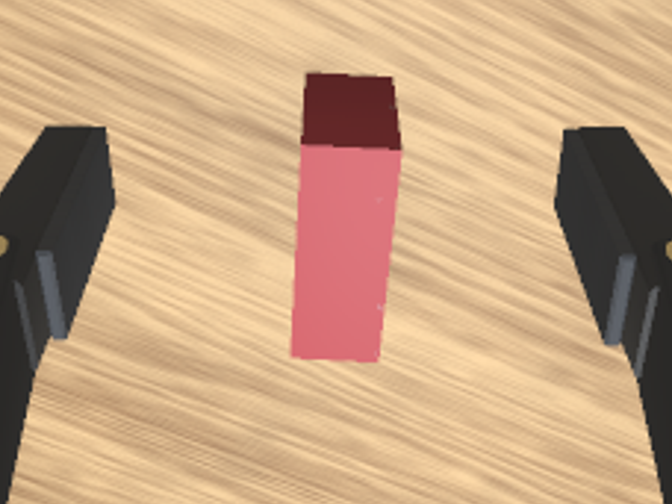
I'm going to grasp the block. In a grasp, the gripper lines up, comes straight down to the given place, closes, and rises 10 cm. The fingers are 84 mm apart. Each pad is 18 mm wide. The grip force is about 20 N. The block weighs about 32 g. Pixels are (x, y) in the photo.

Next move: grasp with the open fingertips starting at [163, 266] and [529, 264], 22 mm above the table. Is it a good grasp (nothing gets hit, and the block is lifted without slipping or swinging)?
Yes
